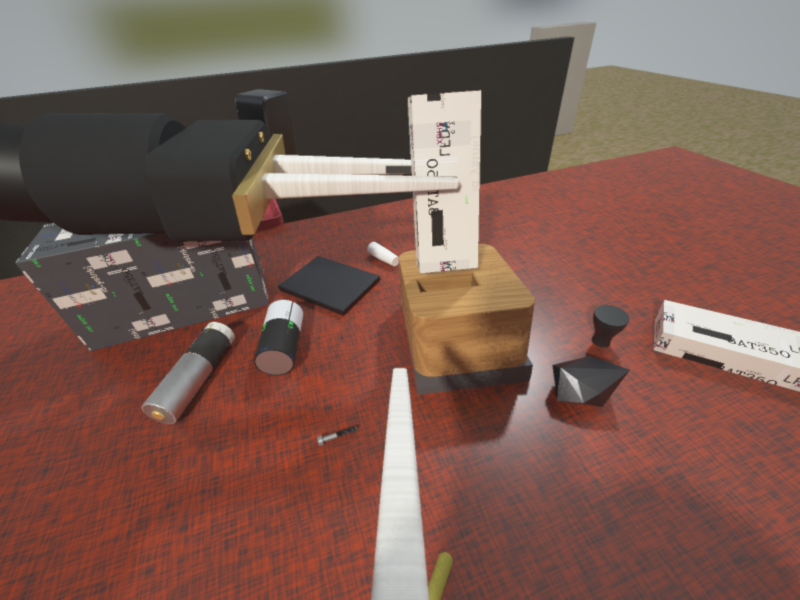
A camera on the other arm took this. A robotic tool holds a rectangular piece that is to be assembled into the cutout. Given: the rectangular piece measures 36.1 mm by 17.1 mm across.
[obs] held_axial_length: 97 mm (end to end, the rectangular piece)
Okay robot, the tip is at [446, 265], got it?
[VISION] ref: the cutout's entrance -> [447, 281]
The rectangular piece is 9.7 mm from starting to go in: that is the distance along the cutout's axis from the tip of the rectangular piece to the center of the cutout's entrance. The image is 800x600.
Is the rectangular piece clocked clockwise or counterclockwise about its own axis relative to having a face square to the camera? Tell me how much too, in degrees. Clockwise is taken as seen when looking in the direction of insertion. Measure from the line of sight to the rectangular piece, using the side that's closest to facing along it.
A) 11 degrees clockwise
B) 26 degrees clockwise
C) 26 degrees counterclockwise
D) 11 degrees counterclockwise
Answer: D
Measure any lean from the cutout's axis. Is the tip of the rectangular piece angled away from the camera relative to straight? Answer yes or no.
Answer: no
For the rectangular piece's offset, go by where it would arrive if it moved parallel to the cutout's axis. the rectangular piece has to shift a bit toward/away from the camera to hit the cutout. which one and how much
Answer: toward, 3 mm
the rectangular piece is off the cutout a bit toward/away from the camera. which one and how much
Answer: away, 3 mm
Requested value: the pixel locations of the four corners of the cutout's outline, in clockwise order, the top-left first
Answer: [416, 277], [472, 272], [479, 285], [420, 291]
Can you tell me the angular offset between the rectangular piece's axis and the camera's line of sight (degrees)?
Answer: 70 degrees
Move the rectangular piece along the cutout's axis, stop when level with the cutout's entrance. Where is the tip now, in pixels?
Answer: [446, 279]
